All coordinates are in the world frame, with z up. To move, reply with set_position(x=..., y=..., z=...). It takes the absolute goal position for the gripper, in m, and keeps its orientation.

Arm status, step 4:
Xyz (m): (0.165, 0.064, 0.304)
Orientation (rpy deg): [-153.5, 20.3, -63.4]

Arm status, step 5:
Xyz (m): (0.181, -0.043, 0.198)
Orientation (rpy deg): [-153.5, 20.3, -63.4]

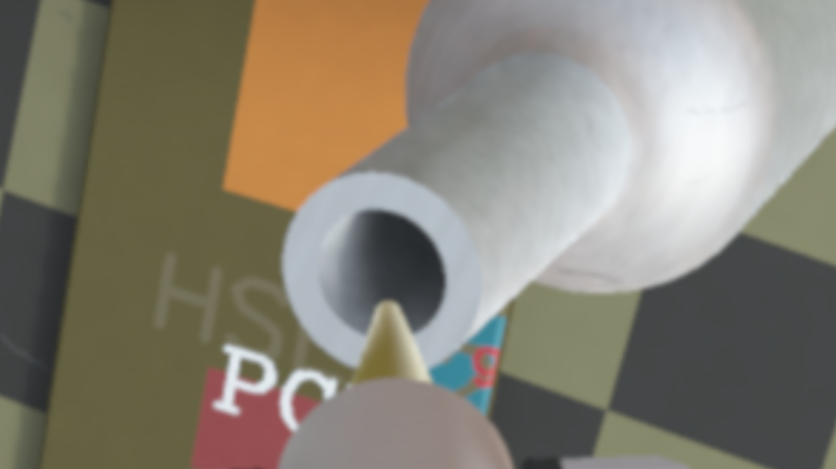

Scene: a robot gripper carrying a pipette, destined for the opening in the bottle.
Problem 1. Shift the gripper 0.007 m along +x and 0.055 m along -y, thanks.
set_position(x=0.188, y=-0.098, z=0.198)
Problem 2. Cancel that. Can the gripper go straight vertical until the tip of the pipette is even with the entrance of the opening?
set_position(x=0.181, y=-0.043, z=0.171)
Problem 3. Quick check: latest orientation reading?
[-153.5, 20.3, -63.4]
